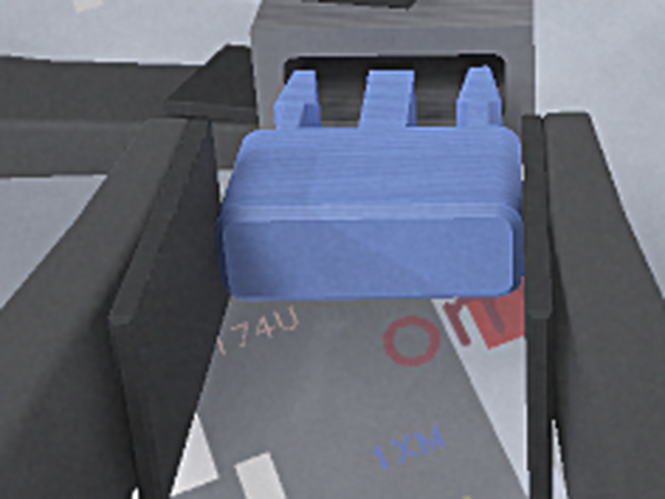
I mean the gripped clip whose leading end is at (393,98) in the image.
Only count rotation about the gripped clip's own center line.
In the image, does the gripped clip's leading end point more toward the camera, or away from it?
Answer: Away
